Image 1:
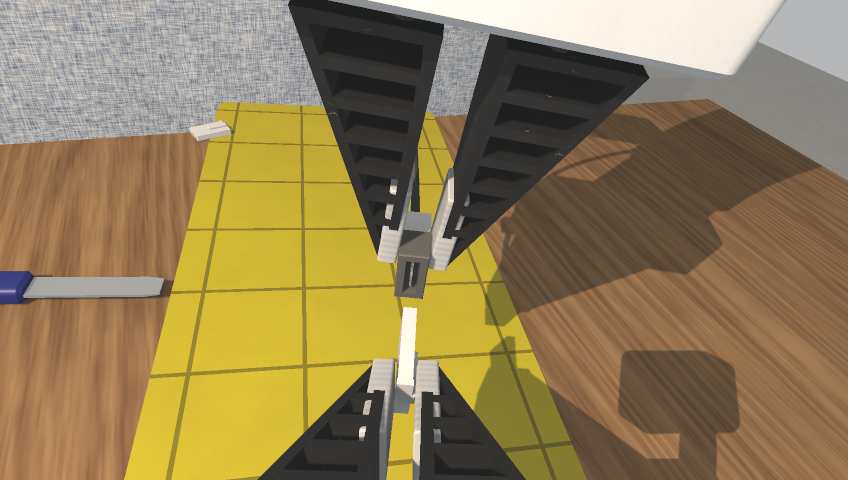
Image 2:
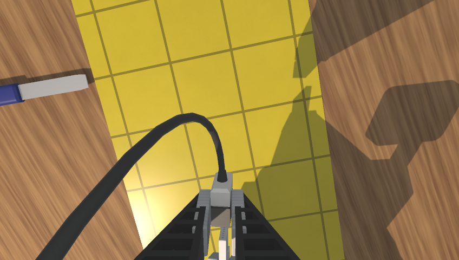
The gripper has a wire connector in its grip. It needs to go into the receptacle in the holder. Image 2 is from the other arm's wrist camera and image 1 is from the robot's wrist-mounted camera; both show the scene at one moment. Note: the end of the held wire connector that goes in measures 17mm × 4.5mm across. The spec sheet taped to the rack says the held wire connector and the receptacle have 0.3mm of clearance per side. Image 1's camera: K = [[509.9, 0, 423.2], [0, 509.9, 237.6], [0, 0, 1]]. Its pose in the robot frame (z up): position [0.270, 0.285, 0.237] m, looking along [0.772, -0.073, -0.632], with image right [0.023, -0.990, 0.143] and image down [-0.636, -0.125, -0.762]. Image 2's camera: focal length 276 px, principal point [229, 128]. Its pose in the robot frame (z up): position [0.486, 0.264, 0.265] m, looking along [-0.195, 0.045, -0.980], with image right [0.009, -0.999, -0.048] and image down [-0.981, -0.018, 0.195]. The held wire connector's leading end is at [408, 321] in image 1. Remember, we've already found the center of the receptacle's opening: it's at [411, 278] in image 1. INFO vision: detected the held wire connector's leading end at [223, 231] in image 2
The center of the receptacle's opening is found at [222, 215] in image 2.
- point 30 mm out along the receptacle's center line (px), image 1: [406, 351]
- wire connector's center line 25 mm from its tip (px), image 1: [403, 388]
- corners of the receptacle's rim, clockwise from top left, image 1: [406, 261], [420, 262], [415, 294], [402, 292]
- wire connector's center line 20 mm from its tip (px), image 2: [223, 256]
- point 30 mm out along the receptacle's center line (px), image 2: [222, 255]
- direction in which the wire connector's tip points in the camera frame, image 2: [0.00, -0.95, -0.30]
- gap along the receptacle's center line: 15.3 mm
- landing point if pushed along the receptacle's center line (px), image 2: [223, 210]
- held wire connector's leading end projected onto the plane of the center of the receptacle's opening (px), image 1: [410, 286]
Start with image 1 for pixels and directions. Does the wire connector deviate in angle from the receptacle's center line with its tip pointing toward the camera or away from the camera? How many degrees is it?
0°
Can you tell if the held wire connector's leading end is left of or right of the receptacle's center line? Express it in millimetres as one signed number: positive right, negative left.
0.0
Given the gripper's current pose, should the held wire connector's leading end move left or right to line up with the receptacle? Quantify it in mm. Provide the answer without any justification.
0.0 mm
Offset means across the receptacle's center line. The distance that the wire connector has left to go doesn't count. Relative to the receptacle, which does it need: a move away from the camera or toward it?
toward
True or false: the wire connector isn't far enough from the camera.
False
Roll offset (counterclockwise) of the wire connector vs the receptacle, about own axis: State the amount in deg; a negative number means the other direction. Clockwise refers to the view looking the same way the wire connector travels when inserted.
0
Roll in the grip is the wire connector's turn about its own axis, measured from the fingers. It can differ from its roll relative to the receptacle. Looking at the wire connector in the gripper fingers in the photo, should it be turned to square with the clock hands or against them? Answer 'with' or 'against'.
against
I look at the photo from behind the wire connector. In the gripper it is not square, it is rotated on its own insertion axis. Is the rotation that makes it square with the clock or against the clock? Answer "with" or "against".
against
